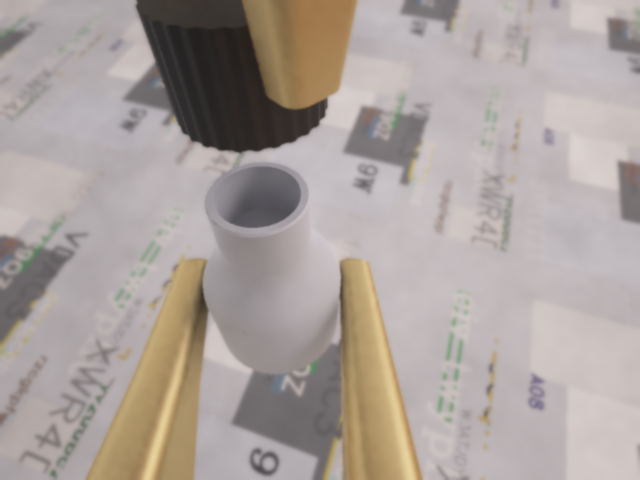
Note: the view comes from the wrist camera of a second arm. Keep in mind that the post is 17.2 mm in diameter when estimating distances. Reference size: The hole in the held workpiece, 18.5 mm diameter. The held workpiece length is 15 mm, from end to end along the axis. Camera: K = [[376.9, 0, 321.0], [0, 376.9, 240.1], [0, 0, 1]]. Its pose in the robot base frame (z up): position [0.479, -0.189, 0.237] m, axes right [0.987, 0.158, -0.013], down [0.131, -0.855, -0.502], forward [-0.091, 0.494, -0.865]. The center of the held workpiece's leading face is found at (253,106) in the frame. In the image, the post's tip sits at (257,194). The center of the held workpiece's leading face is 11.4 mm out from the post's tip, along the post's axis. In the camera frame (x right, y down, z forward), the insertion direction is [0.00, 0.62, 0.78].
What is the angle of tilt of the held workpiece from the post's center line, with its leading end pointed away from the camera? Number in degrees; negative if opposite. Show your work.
If it were straight, the held workpiece would be seen about 59° from end-on
It's seen about 60° from end-on
Its tail end leans 60 - 59 = 1° away from the camera, so its leading end points towards the camera
Answer: -1
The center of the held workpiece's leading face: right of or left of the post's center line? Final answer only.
Right
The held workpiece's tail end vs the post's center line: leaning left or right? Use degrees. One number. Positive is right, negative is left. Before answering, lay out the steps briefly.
Leading end at (253,106)
10 mm back along its center line: (240,35)
If it were straight, that would be at (242,36)
The difference has a component of 1.3 px left
At about 7.83 px/mm, that's 1.3 / 7.83 = 0.2 mm
Its tail end leans asin(0.2 / 10) = 1° that way, so its leading end points right
Answer: -1
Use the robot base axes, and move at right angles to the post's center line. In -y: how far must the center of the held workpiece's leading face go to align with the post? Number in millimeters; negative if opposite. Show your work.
Move right ≈ -1.6 mm, along [0.93, 0.36, -0.04]
Move away from the camera ≈ -6.9 mm, along [-0.36, 0.92, -0.14]
y: -1.6 × 0.36 + -6.9 × 0.92 = -6.9 mm
Answer: 6.9
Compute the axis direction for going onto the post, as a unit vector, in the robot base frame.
[0.01, -0.15, -0.99]
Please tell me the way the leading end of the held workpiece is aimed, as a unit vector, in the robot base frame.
[0.04, -0.17, -0.99]
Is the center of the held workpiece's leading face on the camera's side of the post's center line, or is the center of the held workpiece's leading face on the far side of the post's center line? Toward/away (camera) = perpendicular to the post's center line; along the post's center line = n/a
Far side
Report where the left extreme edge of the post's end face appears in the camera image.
(203,203)
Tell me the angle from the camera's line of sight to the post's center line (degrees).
46°
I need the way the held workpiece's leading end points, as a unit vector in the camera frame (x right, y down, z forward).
[0.02, 0.64, 0.77]
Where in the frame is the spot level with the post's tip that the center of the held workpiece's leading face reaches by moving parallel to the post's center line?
(262,166)
